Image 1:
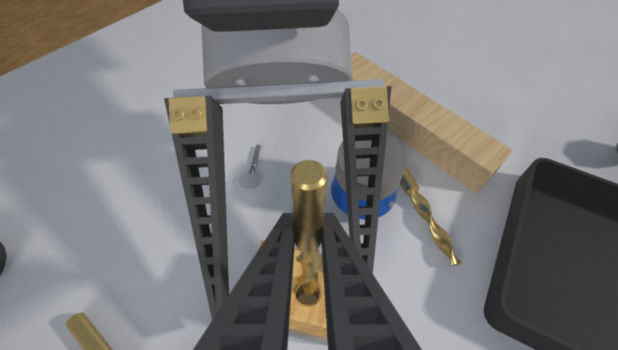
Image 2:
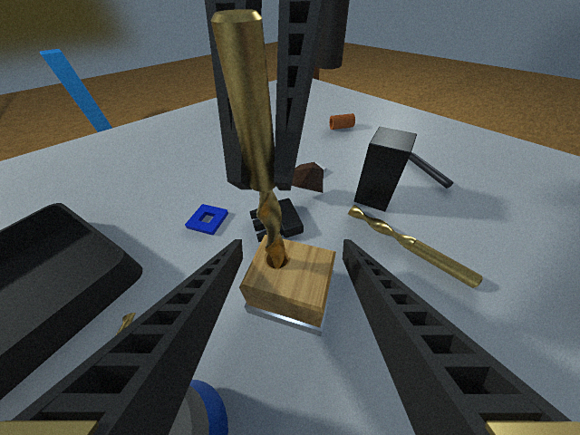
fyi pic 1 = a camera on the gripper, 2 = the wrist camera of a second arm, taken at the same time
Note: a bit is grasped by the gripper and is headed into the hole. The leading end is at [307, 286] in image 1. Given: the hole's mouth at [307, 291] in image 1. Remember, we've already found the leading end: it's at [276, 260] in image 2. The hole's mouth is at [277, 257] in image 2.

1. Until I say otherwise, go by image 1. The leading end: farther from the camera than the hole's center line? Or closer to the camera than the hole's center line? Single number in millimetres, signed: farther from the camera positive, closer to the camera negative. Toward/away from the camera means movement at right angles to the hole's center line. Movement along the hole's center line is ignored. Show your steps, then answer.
Image 1: leading end at [307, 286], hole at [307, 291]
Image 2: leading end at [276, 260], hole at [277, 257]
Let g be the gap along the axis, d the offset away from image 1's camera, and s the offset to the right in image 1
s ≈ 0.0 mm
In image 1 it looks 2.2 mm out along the axis: 0.28 g + 0.96 d = 2.2
In image 2 it looks -1.6 mm out along the axis: 0.52 g - 0.83 d + 0.19 s = -1.6
Solving: g = 0.4 mm, d = 2.2 mm
So: 2.2
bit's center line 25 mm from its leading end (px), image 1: [307, 268]
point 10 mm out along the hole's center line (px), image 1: [307, 285]
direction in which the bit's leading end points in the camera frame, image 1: [-0.01, 0.57, 0.82]
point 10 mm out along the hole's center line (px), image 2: [275, 247]
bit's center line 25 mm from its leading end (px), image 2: [272, 232]
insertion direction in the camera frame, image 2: [0.02, 0.67, 0.74]
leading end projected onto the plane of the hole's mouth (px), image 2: [276, 261]
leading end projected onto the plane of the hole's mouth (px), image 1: [307, 286]

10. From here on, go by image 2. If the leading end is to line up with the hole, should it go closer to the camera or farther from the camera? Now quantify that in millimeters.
2.1 mm farther

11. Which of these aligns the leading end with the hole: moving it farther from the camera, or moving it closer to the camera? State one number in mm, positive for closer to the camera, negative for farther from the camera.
-2.1

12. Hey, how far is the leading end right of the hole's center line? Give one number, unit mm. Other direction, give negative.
-0.5
